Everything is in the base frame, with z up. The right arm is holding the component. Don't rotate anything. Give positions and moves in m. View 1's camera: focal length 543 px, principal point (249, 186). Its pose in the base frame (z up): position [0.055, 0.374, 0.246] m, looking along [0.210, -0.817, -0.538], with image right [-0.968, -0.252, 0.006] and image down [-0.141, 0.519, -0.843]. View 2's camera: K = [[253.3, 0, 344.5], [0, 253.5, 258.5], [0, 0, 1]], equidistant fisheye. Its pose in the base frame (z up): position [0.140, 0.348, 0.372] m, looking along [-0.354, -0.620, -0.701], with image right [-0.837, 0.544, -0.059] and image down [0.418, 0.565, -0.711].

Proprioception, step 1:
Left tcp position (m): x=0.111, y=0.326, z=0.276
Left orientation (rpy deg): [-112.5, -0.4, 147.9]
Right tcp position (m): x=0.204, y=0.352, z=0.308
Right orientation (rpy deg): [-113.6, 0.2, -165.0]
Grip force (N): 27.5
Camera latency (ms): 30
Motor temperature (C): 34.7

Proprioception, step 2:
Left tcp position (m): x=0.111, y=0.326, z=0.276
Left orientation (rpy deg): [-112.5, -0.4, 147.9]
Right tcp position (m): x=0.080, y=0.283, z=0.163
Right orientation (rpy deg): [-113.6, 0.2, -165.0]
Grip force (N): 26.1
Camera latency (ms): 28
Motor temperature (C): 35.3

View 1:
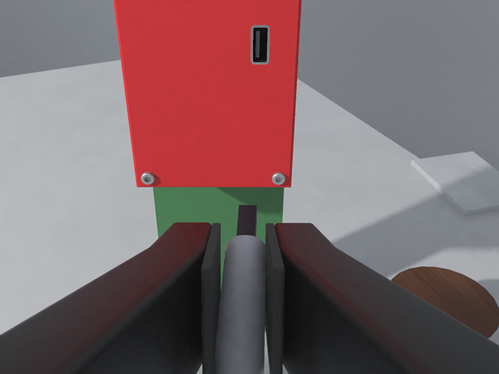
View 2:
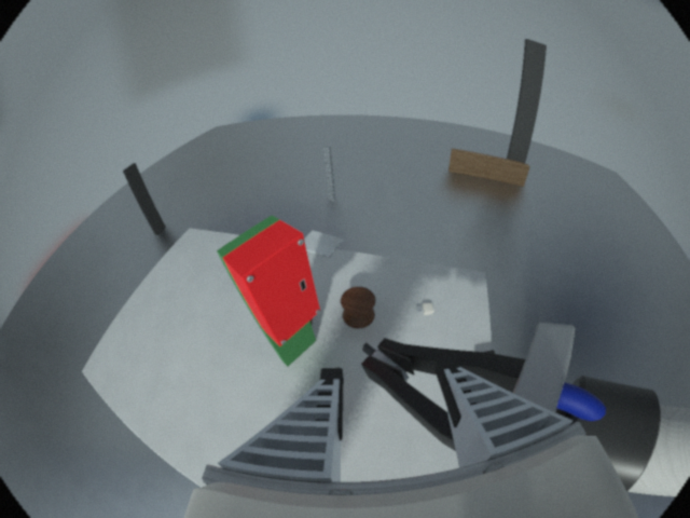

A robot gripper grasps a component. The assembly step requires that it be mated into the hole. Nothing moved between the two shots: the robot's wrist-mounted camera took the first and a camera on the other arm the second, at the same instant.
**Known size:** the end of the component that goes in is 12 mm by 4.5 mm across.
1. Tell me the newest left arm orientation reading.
[-112.5, -0.4, 147.9]
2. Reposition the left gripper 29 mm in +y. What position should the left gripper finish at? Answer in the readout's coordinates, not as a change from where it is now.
x=0.111, y=0.355, z=0.276
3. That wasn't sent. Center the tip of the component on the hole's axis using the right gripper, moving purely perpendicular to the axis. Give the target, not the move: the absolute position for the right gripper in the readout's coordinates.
x=0.075, y=0.282, z=0.182
